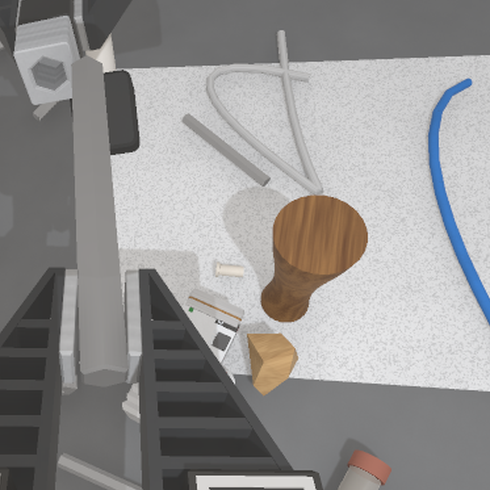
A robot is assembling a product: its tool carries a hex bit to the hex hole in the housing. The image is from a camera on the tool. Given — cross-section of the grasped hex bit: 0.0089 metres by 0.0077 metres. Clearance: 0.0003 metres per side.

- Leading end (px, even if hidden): (86, 70)
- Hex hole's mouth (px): (49, 76)
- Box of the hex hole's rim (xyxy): [31, 59, 66, 91]
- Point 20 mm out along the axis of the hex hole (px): (45, 129)
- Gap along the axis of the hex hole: 1.2 mm
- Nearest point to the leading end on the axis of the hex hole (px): (49, 79)
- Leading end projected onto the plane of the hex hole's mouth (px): (87, 67)
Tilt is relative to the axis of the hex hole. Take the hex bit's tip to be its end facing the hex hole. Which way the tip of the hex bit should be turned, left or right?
It should be turned to the right.
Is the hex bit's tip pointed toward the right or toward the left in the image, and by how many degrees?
Toward the left, 2°
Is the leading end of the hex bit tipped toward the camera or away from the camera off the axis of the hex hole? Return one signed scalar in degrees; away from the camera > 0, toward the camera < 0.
1
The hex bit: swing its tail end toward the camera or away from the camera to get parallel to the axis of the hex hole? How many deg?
1 deg away
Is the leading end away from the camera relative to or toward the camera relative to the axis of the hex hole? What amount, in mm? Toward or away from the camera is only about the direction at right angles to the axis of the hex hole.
3.1 mm toward
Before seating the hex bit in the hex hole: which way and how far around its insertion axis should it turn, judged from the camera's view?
counterclockwise 12°
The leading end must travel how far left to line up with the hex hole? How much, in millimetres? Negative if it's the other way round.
9.4
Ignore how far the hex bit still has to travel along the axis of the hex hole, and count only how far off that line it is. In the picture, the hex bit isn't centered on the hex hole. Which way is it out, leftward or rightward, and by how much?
Rightward, 9.4 mm
